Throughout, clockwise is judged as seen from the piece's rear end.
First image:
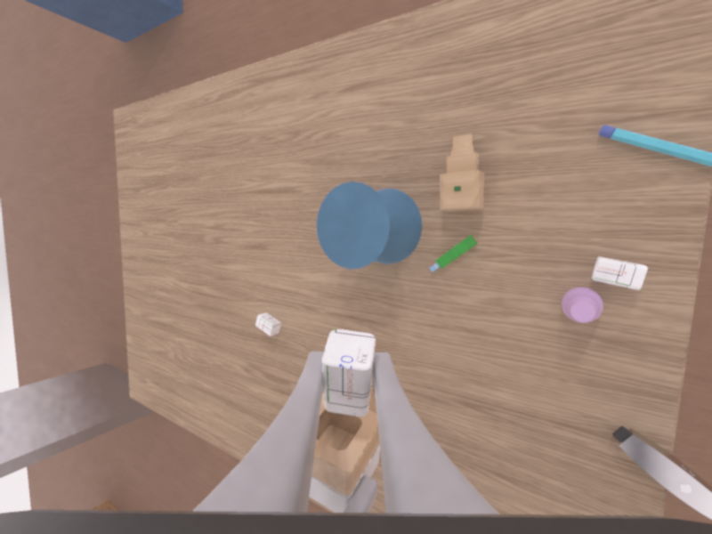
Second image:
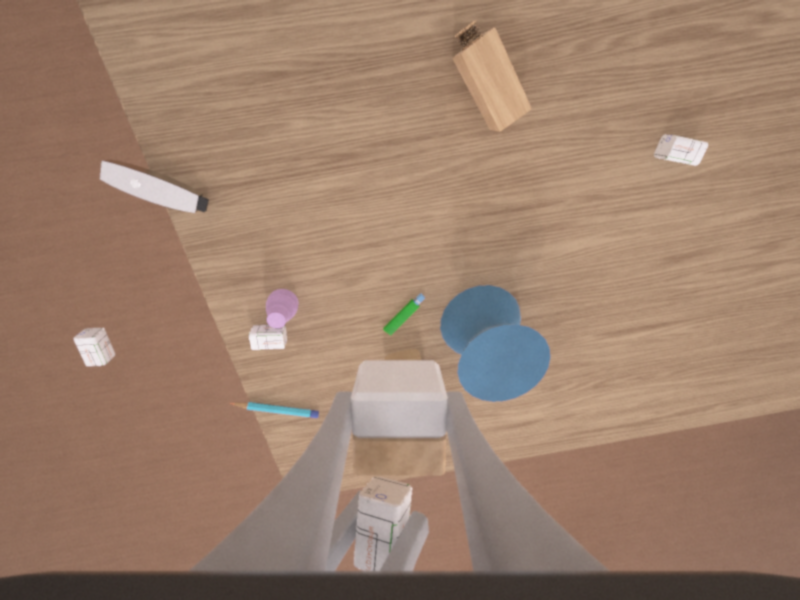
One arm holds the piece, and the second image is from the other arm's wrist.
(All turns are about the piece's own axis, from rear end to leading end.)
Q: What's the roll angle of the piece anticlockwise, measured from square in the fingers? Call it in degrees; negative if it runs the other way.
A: -9
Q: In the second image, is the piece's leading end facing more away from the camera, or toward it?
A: Toward
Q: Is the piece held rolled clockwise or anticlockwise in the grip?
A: Clockwise
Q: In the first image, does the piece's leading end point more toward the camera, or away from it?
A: Away
